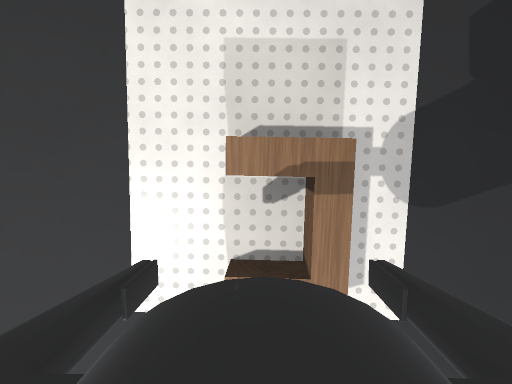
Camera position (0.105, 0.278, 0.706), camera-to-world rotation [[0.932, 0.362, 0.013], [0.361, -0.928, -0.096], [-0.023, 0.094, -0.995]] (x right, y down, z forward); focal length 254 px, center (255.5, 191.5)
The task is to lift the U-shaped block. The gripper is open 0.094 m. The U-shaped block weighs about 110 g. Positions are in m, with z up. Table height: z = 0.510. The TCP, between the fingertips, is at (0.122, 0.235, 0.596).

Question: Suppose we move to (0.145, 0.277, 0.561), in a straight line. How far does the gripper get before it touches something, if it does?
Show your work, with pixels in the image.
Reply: Path of the gripper's tip: (262, 272) to (325, 195)
Height above the table: 0.086 m to 0.051 m
Nothing is in the way.
Answer: All the way

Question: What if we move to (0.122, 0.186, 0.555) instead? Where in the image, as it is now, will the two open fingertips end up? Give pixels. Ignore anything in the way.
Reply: (159, 314) and (308, 315)

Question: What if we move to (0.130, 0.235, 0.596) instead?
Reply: (174, 277) and (384, 278)

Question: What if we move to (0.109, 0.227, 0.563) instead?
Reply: (155, 252) and (316, 252)

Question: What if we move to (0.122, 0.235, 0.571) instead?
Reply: (176, 252) and (347, 252)

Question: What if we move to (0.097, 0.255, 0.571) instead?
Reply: (145, 203) and (319, 202)

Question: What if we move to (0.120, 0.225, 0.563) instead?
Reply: (172, 263) and (334, 263)

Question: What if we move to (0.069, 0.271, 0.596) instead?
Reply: (69, 154) and (285, 152)

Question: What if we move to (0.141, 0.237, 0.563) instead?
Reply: (213, 256) and (376, 256)
